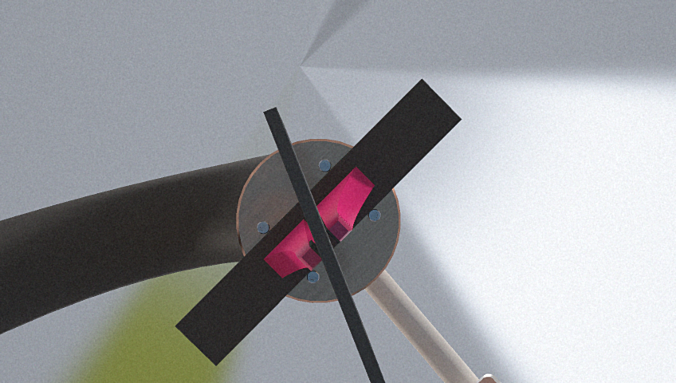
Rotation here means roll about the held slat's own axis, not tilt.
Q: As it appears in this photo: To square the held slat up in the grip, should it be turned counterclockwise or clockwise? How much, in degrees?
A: 23° counterclockwise

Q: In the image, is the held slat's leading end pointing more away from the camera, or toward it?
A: toward
